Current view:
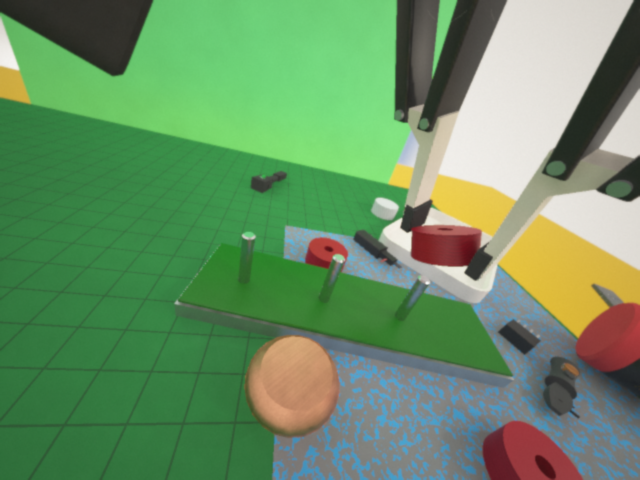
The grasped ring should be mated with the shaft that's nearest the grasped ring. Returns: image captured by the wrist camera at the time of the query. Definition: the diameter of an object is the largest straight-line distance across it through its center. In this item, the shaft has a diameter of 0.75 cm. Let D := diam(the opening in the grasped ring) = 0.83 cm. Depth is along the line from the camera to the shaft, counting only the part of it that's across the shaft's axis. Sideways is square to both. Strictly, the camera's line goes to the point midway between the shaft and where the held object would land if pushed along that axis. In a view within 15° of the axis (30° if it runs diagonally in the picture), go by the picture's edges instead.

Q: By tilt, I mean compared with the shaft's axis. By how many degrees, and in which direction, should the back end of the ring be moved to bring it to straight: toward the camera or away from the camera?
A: 8°, toward the camera

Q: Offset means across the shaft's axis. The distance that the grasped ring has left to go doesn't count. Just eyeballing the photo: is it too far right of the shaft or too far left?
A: It's too far right.

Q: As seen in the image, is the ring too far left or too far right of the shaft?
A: Too far right

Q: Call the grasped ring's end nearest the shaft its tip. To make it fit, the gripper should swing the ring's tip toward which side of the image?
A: Left

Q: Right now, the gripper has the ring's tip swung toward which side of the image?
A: Right

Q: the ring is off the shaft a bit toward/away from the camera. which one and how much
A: away, 2.4 mm

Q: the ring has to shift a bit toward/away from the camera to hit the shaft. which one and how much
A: toward, 2.4 mm

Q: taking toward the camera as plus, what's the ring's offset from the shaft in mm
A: -2.4 mm
